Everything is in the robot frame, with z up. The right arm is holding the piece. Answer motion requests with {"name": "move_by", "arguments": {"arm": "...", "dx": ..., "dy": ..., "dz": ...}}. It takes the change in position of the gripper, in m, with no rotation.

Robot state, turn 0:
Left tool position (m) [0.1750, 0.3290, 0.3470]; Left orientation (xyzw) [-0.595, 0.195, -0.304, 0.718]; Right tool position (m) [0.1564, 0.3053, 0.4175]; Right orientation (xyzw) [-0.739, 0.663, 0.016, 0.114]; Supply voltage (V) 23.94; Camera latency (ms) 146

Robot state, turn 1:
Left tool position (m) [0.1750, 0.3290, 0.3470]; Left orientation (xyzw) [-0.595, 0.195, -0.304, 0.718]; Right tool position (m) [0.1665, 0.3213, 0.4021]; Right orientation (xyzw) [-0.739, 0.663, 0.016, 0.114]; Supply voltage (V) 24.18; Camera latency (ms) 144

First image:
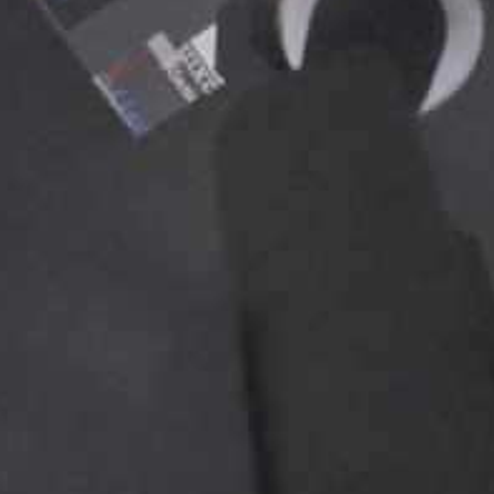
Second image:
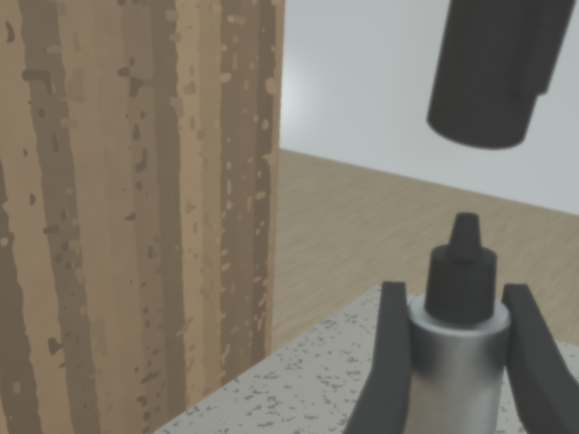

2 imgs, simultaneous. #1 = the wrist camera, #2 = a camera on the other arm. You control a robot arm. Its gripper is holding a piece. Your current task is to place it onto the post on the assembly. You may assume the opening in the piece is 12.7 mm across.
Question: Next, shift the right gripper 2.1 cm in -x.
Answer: {"name": "move_by", "arguments": {"arm": "right", "dx": -0.0210, "dy": 0.0000, "dz": 0.0000}}
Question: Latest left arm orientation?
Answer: [-0.595, 0.195, -0.304, 0.718]
